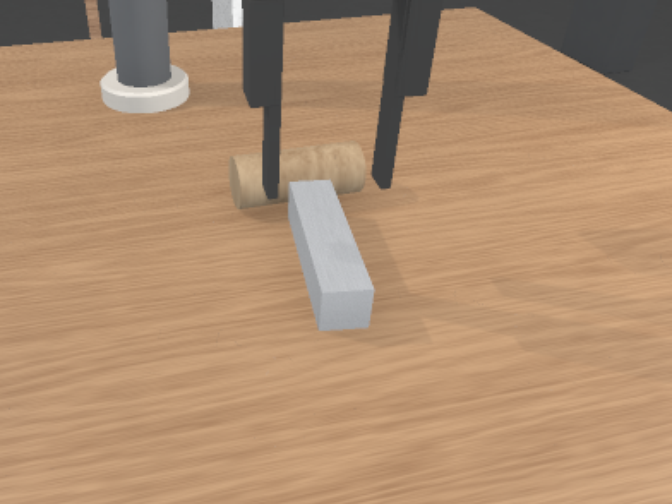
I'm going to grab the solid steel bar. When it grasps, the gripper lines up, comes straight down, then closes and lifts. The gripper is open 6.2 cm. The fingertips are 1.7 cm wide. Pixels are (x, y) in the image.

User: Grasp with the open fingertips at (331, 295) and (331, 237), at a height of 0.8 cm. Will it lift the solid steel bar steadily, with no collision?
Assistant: No
